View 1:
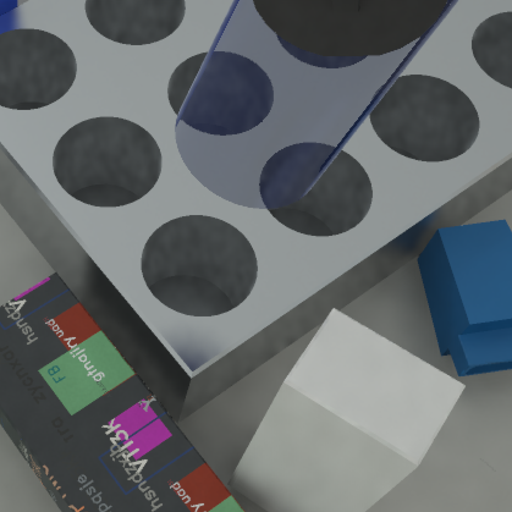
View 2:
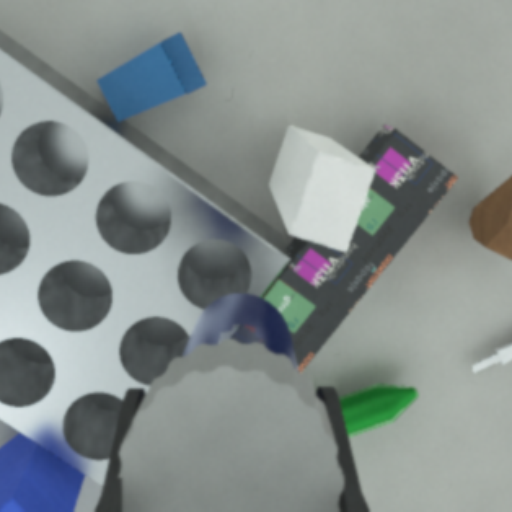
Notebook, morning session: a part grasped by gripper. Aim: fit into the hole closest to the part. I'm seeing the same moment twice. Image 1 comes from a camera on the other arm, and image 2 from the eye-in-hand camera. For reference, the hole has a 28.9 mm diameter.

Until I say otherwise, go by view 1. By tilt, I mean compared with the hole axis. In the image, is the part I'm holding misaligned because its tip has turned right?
No
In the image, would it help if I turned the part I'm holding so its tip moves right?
Yes
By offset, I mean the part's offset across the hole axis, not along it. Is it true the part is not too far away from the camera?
Yes
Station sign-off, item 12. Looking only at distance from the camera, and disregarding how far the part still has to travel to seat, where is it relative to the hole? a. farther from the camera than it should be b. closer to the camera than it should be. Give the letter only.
b
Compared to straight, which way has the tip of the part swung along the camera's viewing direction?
Toward the camera
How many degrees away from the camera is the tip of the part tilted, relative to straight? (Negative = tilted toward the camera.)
-4°
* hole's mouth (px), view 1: x=199, y=264
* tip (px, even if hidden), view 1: x=246, y=146
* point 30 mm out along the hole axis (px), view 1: x=215, y=198
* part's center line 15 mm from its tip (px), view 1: x=279, y=94
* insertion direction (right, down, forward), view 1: [0.02, 0.42, 0.91]
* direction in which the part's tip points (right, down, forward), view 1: [-0.19, 0.42, 0.89]
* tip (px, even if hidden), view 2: x=241, y=343
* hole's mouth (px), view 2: x=214, y=275
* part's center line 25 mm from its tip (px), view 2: x=238, y=374
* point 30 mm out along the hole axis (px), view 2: x=214, y=309
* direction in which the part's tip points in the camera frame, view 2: [0.04, 0.09, 0.99]
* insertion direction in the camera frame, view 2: [-0.03, -0.11, 0.99]
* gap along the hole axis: 60 mm
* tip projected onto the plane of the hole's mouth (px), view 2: x=234, y=266
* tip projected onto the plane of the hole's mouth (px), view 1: x=205, y=295
